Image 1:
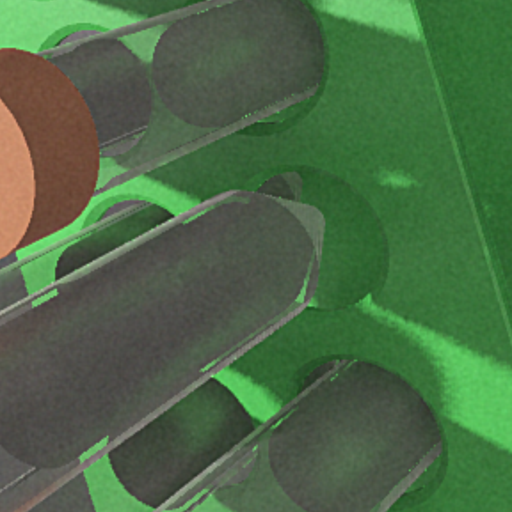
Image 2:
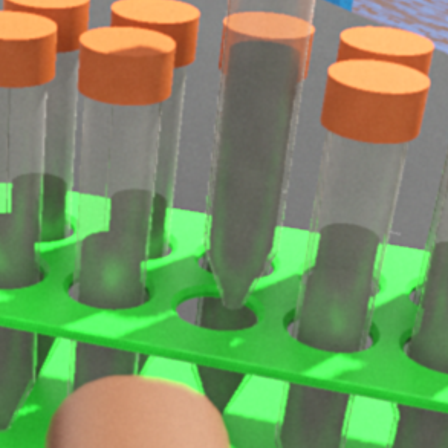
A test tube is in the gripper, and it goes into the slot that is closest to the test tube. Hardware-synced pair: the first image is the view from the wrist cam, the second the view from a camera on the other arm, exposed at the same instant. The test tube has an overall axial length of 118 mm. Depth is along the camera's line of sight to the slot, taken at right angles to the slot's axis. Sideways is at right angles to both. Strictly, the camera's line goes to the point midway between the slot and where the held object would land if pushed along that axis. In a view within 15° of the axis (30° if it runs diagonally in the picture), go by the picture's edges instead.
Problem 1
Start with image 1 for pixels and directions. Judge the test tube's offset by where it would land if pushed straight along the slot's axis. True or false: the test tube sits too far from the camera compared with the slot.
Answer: False
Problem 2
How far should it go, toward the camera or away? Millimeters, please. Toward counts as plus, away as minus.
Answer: -5.0 mm
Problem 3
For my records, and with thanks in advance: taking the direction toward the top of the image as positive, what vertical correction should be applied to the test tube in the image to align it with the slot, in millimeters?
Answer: -2.5 mm
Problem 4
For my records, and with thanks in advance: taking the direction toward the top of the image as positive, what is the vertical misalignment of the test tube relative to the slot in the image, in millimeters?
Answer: +2.5 mm
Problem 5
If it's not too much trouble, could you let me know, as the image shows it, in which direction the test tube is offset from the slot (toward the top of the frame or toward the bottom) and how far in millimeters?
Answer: Toward the top of the frame, 2.5 mm
